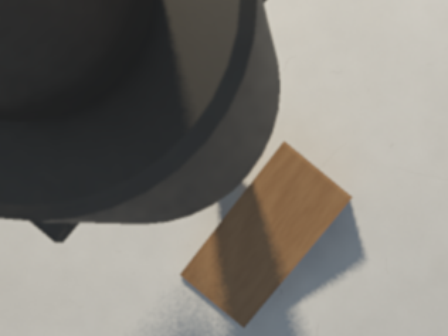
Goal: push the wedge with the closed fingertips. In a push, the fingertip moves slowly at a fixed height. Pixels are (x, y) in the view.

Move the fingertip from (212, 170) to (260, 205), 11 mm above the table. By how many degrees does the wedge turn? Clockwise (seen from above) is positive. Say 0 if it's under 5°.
0
